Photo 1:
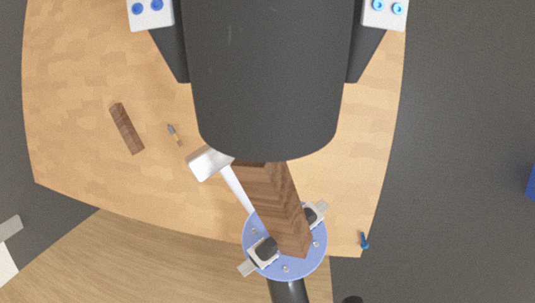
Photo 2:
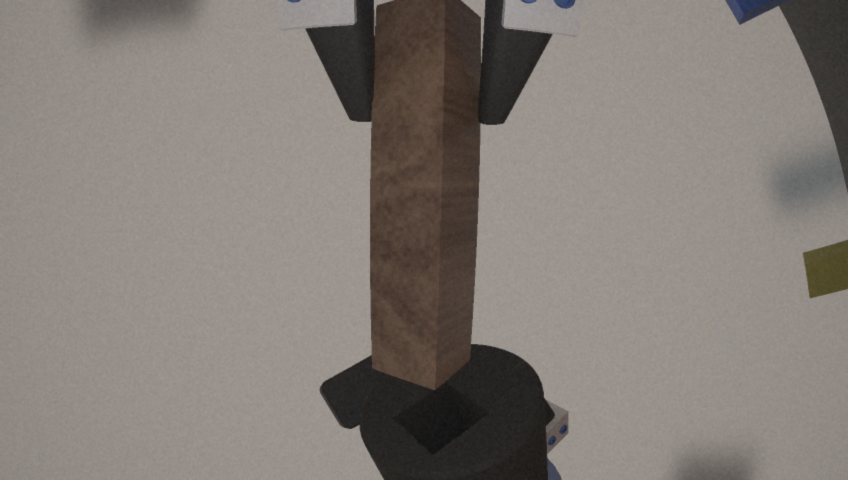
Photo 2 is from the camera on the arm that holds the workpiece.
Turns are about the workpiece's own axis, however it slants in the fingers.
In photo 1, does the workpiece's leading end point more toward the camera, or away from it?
toward
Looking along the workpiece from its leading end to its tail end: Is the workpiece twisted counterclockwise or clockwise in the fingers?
counterclockwise
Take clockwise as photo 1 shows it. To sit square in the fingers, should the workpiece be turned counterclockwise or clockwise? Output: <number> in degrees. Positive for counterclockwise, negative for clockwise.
-32
